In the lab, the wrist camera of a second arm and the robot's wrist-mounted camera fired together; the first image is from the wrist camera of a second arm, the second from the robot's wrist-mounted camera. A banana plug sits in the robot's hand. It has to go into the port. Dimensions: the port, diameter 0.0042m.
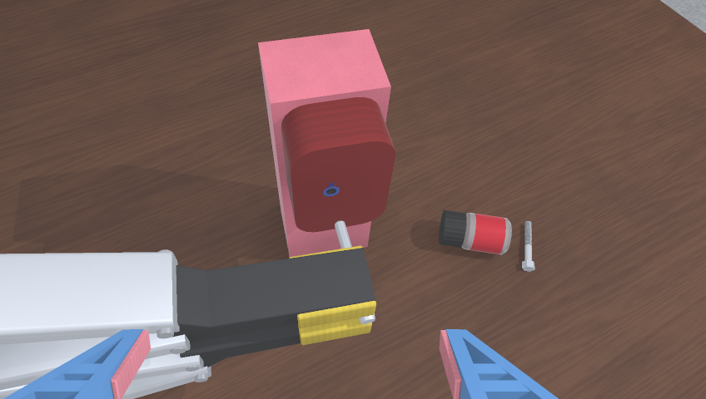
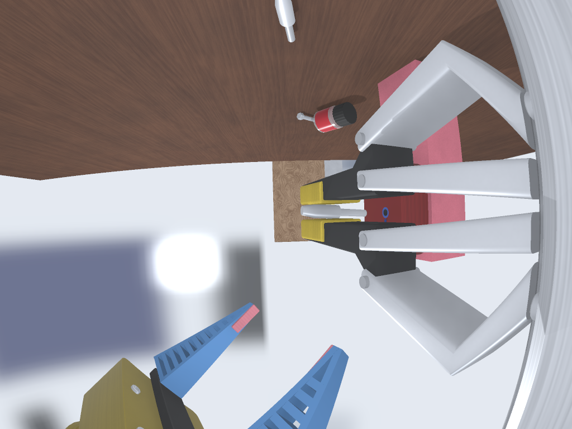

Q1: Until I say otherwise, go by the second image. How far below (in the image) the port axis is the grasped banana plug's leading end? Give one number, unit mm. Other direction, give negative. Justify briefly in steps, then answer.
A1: Tip at [365, 213], port at [385, 212]
Gap along the axis ≈ 14.4 mm
Pushed straight in, it lands at [385, 212]
Its miss has a component of 0.0 px toward the top of the picture
Scale that way ≈ 1.65 px/mm
Offset = 0.0 / 1.65 = 0.0 mm
Final answer: 0.0
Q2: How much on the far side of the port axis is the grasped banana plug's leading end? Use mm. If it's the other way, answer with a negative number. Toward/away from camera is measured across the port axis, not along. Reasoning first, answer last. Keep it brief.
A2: The second image: tip at [365, 213], port at [385, 212]
The first image: tip at [339, 222], port at [331, 191]
Let g be the gap along the axis, d the offset away from the second image's camera, and s the offset downward in the second image
s ≈ 0.0 mm
In the second image it looks 11.6 mm out along the axis: 0.8 g + 0.59 d = 11.6
In the first image it looks 0.0 mm across the axis (right is positive): 0.99 d + 0.14 s = 0.0
Solving: g = 14.5 mm, d = 0.0 mm
Final answer: 0.0
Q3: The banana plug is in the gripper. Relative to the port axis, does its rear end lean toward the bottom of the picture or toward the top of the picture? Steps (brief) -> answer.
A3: Tip at [365, 213]
30 mm back along its center line: [318, 211]
If it were straight, that would be at [319, 214]
The difference has a component of 3.7 px toward the top of the picture
At about 1.84 px/mm, that's 3.7 / 1.84 = 2.0 mm
Its rear end leans asin(2.0 / 30) = 4° that way, so its tip points toward the bottom of the picture
Final answer: Up
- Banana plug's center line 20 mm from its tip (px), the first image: [353, 270]
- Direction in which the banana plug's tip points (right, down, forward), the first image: [-0.26, -0.84, 0.47]
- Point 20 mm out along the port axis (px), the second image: [357, 213]
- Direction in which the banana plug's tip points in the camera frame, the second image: [0.97, 0.04, 0.25]
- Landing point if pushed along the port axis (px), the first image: [331, 191]
